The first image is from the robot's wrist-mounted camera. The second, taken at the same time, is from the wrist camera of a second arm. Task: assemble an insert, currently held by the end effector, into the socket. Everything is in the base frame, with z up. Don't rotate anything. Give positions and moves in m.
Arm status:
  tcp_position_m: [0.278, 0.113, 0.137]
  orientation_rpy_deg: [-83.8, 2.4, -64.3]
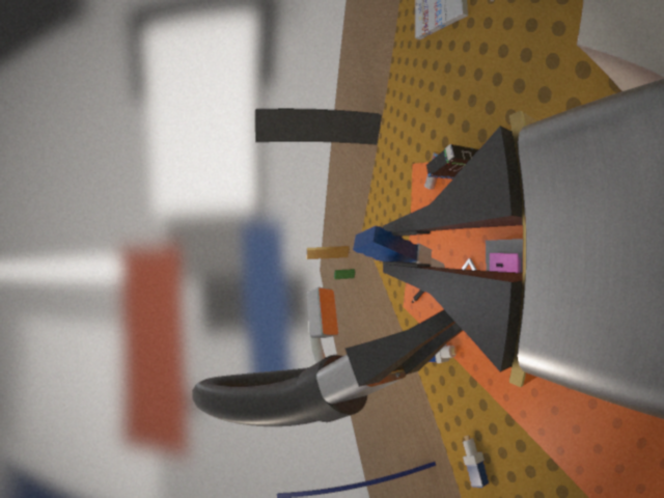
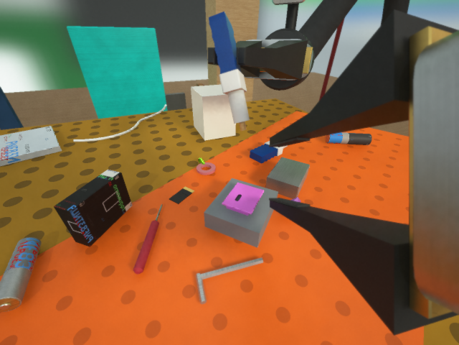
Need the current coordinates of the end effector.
[0.278, 0.113, 0.137]
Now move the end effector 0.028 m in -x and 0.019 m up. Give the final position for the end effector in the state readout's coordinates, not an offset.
[0.250, 0.113, 0.156]
